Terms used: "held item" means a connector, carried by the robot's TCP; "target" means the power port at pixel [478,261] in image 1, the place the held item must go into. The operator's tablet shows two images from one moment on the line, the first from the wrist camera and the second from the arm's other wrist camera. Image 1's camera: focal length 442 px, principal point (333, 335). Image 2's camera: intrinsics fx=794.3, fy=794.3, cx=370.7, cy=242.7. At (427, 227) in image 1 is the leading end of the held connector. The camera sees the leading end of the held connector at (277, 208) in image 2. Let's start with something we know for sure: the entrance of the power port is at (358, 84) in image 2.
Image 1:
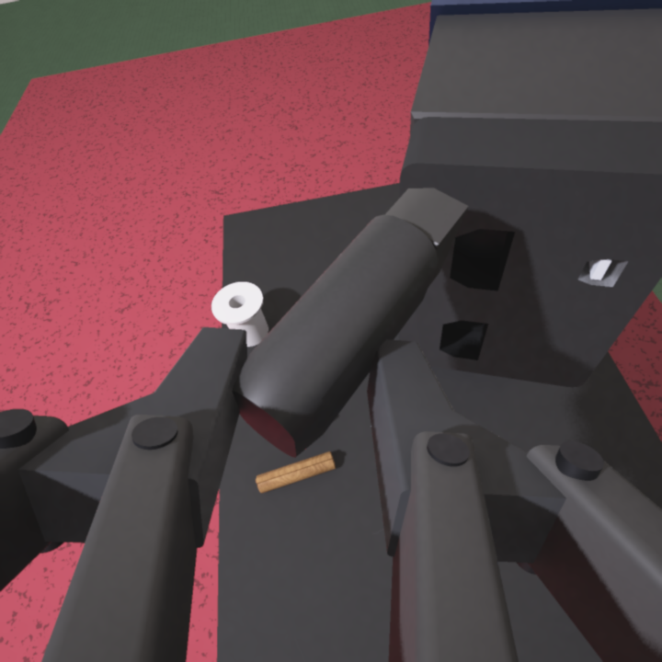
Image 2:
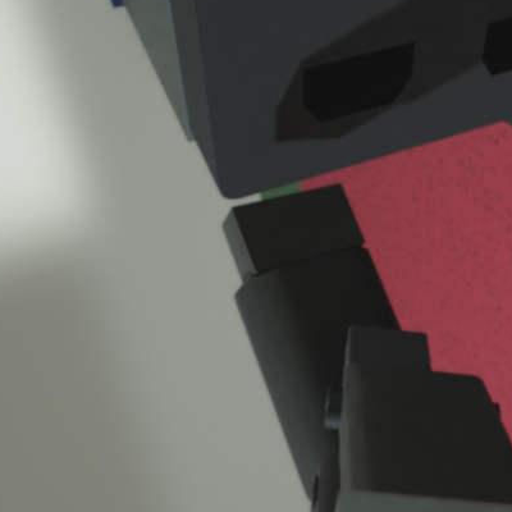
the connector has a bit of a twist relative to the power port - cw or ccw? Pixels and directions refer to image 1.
cw
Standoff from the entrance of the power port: 11 mm
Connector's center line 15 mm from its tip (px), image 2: (309, 290)
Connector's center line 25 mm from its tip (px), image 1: (357, 312)
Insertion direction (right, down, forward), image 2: [-0.43, -0.72, 0.55]
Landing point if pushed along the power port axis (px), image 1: (434, 191)
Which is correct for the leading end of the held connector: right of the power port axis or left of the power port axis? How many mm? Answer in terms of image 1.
12 mm left
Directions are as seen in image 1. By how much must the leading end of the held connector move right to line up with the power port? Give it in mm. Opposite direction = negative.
12
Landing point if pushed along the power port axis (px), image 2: (254, 165)
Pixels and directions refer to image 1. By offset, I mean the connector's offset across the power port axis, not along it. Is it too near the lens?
Yes
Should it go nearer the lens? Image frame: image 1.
No
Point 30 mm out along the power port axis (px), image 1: (468, 366)
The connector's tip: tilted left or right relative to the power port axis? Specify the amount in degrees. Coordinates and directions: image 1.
22° right
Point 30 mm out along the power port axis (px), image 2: (443, 206)
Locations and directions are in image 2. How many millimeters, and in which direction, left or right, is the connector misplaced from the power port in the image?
23 mm, left
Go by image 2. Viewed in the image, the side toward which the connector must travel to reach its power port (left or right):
Right
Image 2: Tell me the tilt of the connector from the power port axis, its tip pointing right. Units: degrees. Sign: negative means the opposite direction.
8
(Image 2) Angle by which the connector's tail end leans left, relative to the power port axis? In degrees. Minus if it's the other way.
8
